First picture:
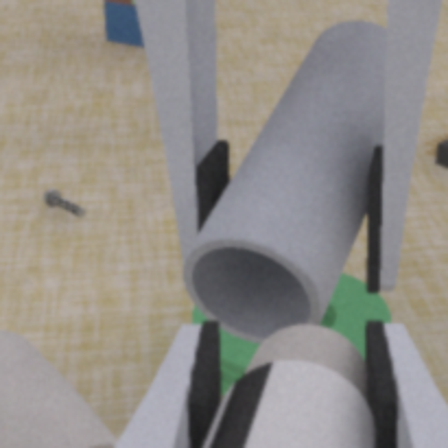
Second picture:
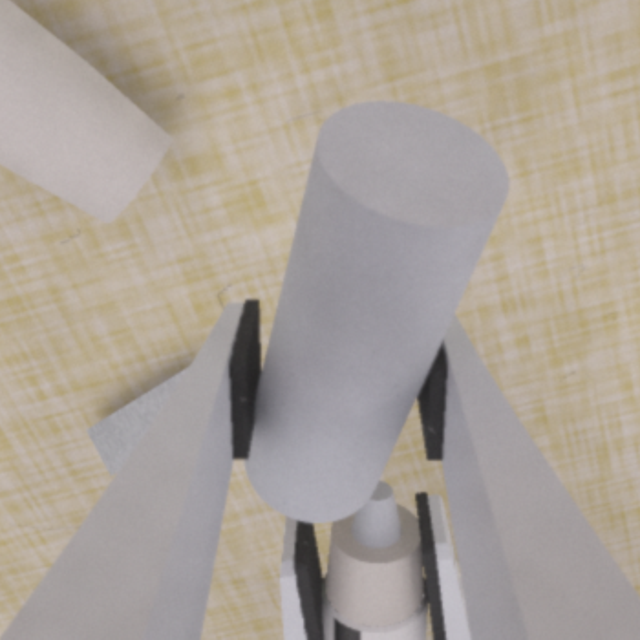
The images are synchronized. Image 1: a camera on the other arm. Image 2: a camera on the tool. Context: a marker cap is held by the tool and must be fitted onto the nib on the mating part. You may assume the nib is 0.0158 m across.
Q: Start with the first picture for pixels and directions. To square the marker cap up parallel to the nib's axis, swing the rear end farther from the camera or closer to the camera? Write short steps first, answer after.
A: Leading end at (250, 294)
50 mm back along its center line: (353, 91)
If it were straight, that would be at (299, 183)
The difference has a component of 111.3 px closer to the camera
At about 5.45 px/mm, that's 111.3 / 5.45 = 20.4 mm
Its rear end leans asin(20.4 / 50) = 24° that way, so its leading end points farther from the camera
Final answer: farther
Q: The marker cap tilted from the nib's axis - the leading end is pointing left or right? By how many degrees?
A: 5° left
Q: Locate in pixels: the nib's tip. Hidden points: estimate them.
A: (316, 350)
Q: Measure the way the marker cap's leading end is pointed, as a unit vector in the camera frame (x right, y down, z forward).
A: [-0.32, 0.62, -0.71]
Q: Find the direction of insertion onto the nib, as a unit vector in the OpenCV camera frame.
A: [-0.13, 0.32, -0.94]
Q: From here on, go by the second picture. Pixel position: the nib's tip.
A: (377, 490)
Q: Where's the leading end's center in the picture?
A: (312, 457)
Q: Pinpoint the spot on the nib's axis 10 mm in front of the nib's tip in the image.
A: (379, 434)
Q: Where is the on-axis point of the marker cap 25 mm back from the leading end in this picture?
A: (348, 350)
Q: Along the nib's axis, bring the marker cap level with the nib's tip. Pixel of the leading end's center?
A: (312, 504)
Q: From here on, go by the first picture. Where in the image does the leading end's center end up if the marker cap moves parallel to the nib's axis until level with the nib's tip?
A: (238, 321)
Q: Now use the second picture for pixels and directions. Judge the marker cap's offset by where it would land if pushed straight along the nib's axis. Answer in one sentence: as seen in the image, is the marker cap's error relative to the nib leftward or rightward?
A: Its error is leftward.
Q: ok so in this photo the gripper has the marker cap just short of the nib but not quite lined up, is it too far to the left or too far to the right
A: too far to the left
